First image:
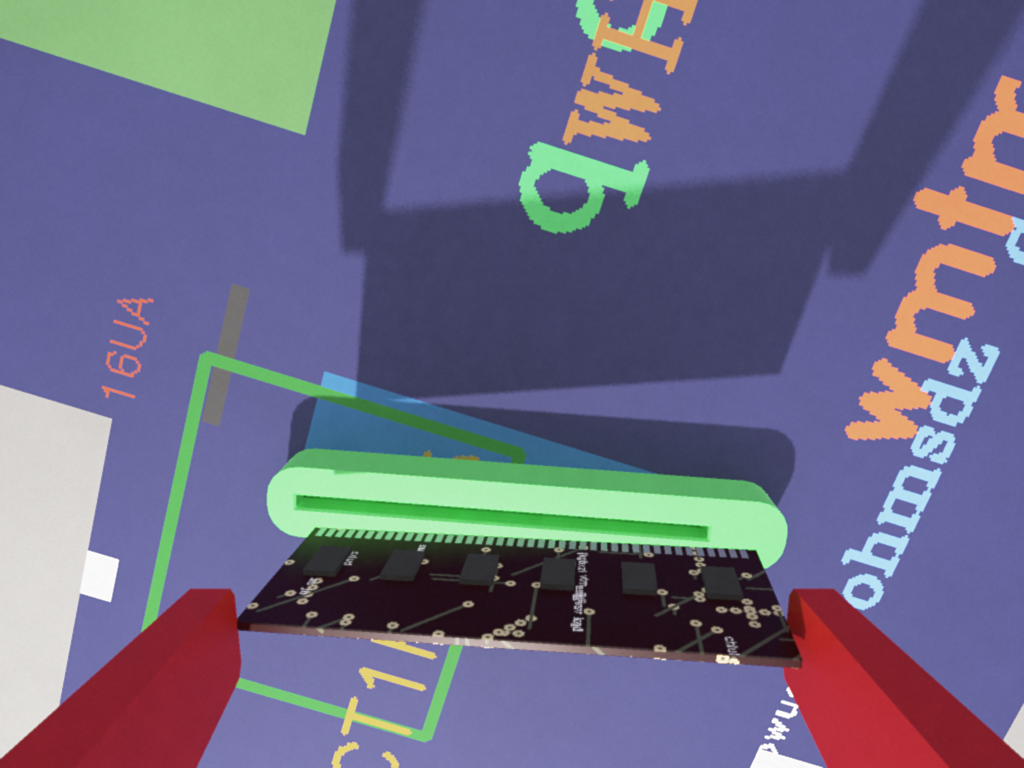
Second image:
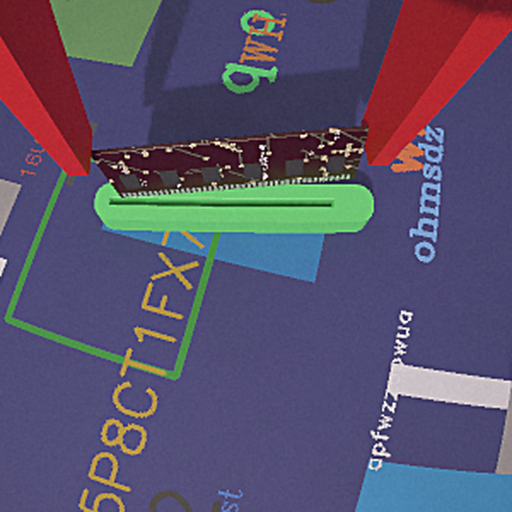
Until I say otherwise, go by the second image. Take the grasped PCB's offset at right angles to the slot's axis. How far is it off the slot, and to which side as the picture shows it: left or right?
6.1 mm to the right

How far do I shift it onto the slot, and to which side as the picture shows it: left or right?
6.1 mm to the left

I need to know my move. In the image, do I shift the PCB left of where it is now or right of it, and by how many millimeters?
Left of it, 6.1 mm

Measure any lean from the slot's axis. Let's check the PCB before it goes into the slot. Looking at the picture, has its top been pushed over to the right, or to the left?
Left

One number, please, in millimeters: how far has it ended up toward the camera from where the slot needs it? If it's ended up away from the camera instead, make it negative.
-0.7 mm

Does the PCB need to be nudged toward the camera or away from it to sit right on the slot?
Toward it

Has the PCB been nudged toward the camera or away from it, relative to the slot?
Away from it

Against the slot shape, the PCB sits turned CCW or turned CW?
CCW
